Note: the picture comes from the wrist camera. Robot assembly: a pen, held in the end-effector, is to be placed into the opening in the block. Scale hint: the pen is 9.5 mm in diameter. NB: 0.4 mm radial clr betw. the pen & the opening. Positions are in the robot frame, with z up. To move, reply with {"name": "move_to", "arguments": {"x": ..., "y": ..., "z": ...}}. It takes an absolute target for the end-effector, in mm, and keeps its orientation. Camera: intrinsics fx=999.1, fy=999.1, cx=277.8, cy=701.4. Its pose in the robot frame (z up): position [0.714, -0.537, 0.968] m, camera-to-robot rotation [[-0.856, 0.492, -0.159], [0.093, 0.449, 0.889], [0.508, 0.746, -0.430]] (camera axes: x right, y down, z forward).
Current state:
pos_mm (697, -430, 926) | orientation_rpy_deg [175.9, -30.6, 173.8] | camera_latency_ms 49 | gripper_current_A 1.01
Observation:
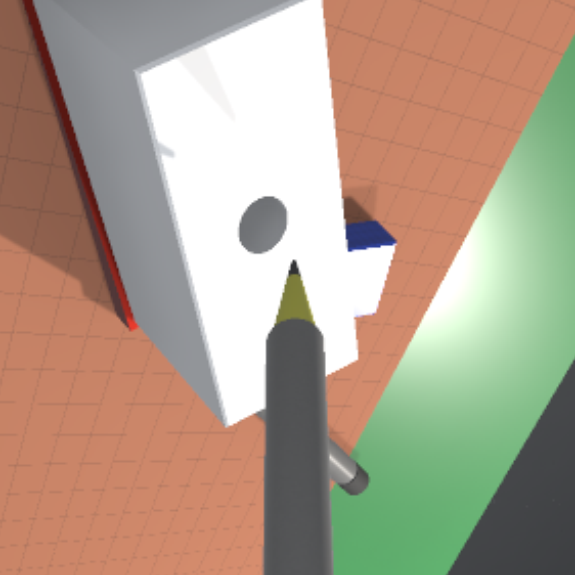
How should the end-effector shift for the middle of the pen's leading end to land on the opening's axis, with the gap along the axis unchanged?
{"name": "move_to", "arguments": {"x": 695, "y": -430, "z": 926}}
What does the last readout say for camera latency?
49 ms
